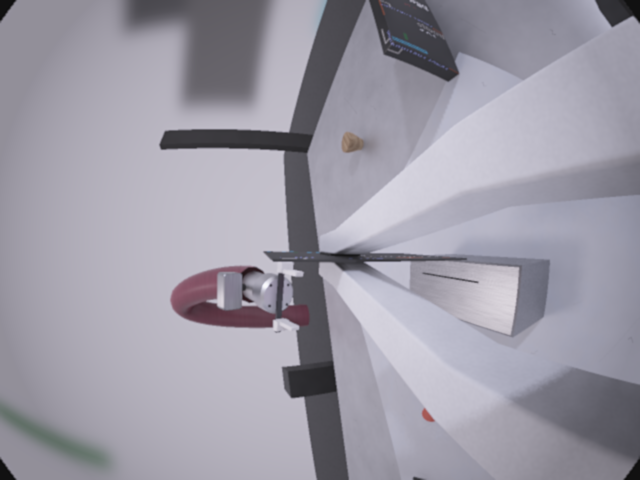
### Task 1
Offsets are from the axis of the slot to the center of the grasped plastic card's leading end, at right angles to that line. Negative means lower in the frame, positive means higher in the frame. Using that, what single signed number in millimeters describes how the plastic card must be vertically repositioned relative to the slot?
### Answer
-13.9 mm
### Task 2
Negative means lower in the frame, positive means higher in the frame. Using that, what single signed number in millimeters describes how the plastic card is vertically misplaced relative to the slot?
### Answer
+13.9 mm
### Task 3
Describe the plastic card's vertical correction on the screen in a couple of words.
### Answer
Move it down
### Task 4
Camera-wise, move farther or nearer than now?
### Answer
Farther
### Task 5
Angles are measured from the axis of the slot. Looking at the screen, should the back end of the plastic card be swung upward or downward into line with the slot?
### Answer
downward
